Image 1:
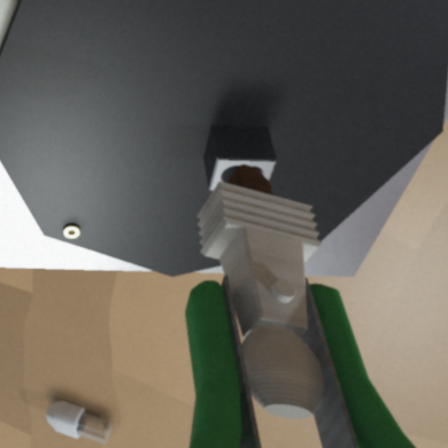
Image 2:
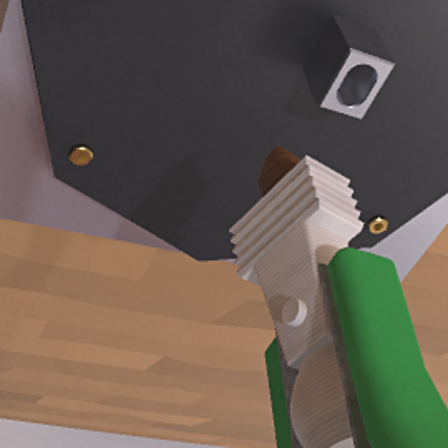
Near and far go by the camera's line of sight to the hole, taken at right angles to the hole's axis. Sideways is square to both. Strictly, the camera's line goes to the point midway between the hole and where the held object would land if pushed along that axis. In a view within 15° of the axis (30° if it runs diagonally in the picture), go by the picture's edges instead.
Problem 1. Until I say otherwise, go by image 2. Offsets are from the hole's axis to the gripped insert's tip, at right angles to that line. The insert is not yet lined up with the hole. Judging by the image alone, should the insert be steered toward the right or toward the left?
Toward the right

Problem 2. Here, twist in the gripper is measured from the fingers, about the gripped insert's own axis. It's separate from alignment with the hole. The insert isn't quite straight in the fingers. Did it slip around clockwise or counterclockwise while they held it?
It slipped around clockwise, 15 degrees.

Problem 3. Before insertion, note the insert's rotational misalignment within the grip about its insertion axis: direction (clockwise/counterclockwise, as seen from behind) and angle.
Clockwise, 15°

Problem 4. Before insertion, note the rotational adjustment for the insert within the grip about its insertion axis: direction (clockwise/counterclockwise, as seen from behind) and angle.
Counterclockwise, 15°

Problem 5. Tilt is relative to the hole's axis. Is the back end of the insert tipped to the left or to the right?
left

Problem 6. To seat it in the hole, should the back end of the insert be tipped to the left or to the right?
right

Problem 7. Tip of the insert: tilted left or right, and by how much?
Right by 2°

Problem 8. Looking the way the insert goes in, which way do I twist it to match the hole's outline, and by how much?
Counterclockwise, 15°

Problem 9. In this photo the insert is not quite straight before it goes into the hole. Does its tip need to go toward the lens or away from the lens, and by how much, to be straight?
Away from the lens, 2°
